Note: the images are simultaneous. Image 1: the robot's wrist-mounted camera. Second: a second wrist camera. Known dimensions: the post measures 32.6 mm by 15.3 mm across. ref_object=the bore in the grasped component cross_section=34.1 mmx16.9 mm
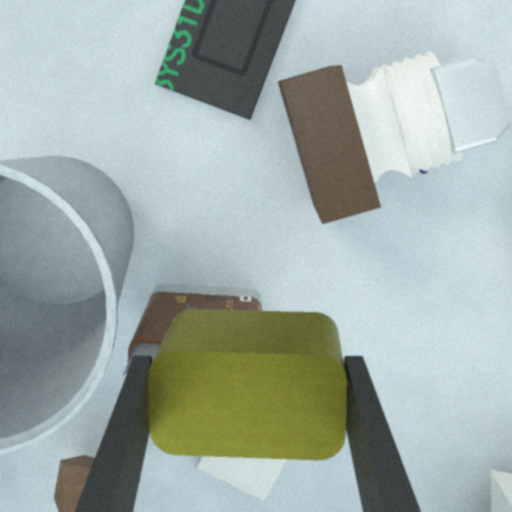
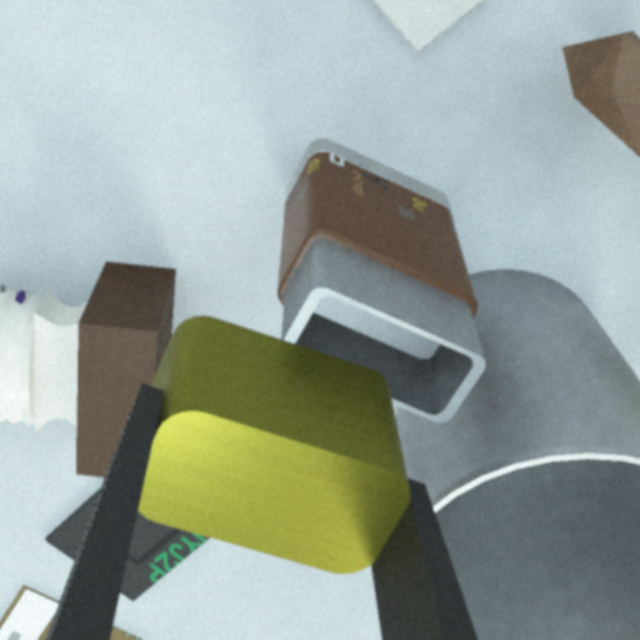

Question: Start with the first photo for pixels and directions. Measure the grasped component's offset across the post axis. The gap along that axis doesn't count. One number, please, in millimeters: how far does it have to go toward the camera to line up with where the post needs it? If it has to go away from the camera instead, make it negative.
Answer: -14 mm
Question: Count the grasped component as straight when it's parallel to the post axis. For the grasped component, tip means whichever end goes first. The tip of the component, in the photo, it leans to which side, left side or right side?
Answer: right
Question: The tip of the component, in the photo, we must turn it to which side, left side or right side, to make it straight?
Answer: left
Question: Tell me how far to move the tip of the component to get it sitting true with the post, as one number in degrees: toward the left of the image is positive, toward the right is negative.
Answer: 4°
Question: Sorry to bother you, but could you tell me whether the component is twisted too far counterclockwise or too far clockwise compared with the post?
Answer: Counterclockwise
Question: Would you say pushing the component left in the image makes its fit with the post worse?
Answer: No
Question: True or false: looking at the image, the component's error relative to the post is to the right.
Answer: True
